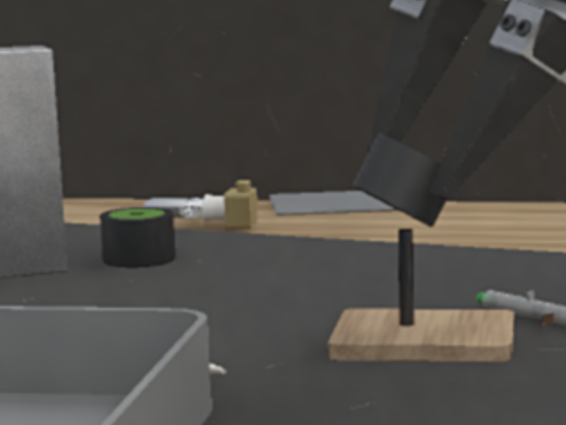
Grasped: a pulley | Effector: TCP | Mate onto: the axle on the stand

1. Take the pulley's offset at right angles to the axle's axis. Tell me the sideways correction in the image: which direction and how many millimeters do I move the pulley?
Right, 4.5 mm

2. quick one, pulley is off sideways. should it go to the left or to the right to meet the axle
to the right

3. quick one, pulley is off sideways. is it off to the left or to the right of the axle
to the left

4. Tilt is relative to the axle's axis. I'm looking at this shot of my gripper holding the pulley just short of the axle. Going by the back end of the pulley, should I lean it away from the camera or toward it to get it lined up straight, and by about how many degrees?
Toward the camera, 11°

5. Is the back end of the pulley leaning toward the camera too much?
No

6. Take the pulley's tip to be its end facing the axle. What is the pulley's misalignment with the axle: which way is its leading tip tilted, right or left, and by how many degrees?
Left, 28 degrees
